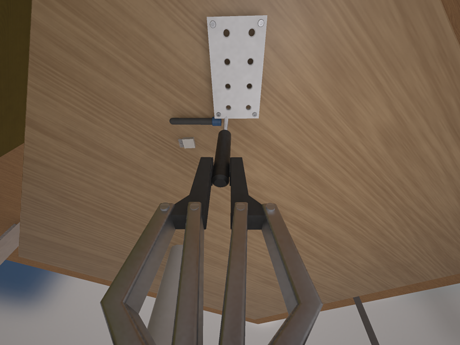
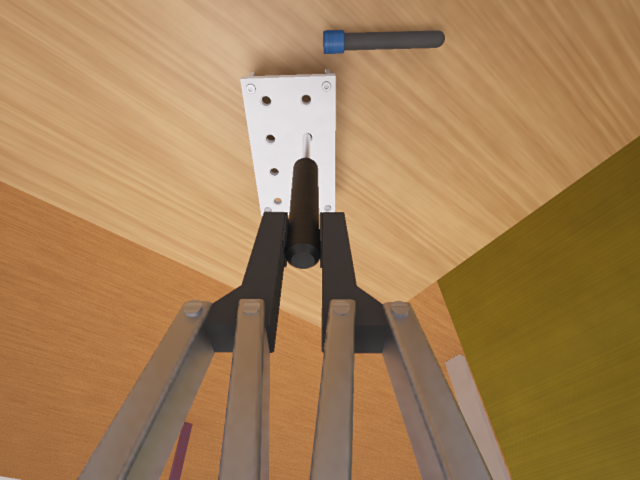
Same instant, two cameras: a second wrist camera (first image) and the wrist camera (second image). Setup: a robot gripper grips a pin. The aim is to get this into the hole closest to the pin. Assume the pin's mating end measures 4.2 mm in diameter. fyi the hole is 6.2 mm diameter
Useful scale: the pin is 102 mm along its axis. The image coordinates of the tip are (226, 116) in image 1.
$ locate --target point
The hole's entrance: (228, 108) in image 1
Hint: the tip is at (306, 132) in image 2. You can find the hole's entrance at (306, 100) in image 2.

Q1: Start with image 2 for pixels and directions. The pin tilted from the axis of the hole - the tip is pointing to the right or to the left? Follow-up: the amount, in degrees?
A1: 1° right
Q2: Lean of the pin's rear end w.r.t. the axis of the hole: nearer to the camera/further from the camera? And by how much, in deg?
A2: 0°
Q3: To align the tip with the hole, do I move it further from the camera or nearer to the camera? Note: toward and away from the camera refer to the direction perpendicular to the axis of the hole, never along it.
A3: Nearer
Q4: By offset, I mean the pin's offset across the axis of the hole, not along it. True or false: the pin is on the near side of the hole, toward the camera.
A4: False
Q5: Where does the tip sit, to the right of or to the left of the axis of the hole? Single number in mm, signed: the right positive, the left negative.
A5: 0.1
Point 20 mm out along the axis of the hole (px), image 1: (227, 114)
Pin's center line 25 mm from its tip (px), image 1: (225, 127)
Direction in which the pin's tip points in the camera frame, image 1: [0.03, -0.65, 0.76]
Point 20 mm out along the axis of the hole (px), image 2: (306, 112)
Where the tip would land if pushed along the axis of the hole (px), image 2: (306, 108)
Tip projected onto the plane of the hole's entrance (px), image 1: (228, 103)
